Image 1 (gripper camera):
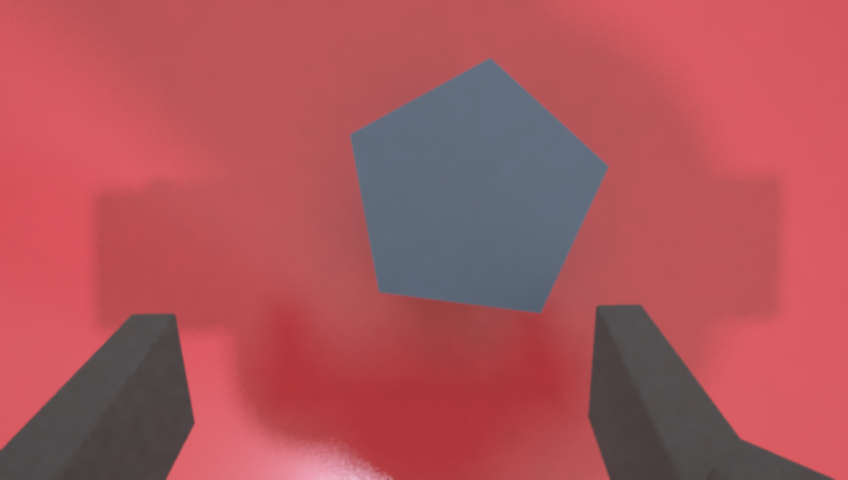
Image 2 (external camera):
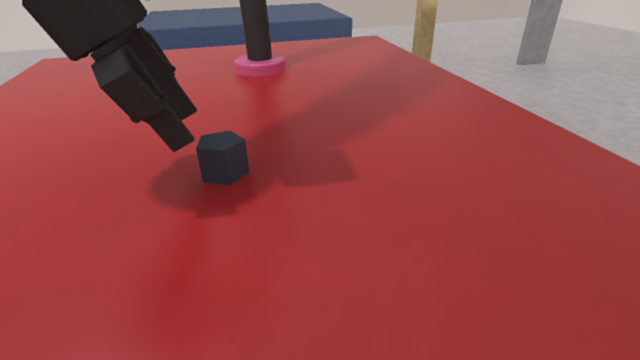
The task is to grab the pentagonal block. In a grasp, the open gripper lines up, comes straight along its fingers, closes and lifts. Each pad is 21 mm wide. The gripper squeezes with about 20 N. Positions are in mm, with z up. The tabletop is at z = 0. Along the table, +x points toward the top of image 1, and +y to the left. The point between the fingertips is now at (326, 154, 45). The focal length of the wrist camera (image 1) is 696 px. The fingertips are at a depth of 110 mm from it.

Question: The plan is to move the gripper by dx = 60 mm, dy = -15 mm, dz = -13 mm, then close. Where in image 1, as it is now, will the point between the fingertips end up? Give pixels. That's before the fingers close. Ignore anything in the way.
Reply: (477, 21)

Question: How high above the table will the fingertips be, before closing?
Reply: 32 mm

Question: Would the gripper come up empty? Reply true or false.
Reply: true
